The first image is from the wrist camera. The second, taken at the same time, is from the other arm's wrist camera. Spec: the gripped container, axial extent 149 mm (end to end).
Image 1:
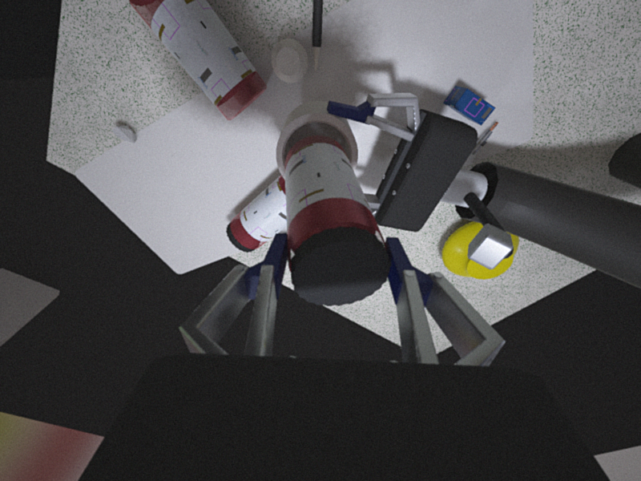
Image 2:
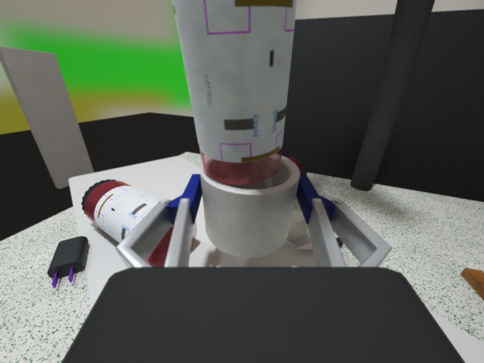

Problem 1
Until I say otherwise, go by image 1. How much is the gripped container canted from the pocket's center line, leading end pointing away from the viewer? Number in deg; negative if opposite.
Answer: -5
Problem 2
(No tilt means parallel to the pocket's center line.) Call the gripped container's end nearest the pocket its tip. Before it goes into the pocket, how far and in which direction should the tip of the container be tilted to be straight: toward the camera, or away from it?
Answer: 5° away from the camera
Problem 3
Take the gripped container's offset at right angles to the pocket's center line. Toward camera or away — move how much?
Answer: 7.4 mm toward the camera.
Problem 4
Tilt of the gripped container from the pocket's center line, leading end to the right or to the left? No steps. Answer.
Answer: Left
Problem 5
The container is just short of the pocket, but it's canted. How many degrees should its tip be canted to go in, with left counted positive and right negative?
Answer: -5°
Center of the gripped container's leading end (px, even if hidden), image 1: x=316, y=166
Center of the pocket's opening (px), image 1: x=317, y=157
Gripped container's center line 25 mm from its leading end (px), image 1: x=319, y=178
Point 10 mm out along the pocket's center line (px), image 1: x=317, y=161
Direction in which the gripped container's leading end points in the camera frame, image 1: [-0.11, -0.67, 0.73]
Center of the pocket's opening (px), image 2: x=249, y=167
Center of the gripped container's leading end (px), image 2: x=241, y=163
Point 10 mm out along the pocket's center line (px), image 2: x=250, y=156
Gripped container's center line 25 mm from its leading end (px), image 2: x=240, y=135
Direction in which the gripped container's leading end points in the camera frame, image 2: [0.04, 0.80, 0.60]
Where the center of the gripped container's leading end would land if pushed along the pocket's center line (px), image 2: x=241, y=167
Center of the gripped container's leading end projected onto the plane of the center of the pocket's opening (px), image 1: x=316, y=164
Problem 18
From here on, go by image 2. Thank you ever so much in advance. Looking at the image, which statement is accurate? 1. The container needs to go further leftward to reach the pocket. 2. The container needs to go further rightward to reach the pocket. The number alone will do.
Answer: 2
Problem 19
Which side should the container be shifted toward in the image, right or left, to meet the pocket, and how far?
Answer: Right, 7.3 mm
